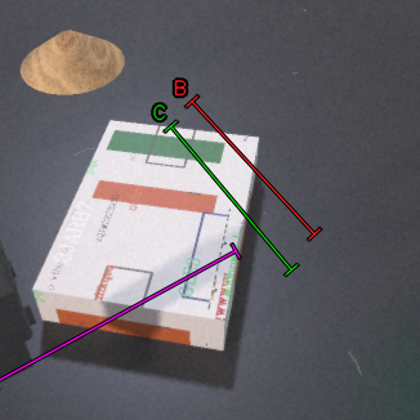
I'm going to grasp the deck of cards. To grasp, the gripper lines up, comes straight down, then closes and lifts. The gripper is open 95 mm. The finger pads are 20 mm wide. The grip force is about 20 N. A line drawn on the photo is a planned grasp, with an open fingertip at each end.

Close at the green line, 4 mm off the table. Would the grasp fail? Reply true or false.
true
